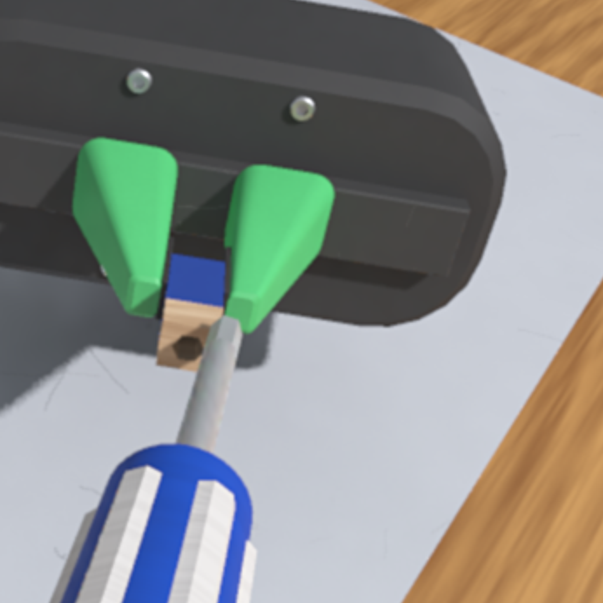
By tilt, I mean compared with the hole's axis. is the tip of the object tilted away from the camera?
yes
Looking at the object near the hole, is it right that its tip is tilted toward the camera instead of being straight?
No
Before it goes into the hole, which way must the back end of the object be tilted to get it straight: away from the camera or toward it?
The back end must be tilted 9° away from the camera.
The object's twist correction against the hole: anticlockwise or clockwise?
The twist correction is anticlockwise.
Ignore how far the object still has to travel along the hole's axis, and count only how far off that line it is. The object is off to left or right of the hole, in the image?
Right
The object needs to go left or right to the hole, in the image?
Left
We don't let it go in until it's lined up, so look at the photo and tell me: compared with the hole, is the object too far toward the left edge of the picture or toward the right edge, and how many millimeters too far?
Toward the right edge, 6.3 mm
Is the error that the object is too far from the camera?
No
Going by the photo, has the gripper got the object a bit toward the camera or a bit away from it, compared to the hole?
A bit toward the camera, 5.4 mm.
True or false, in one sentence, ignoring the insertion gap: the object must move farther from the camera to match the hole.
True, it must move farther from the camera.
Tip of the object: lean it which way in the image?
Left
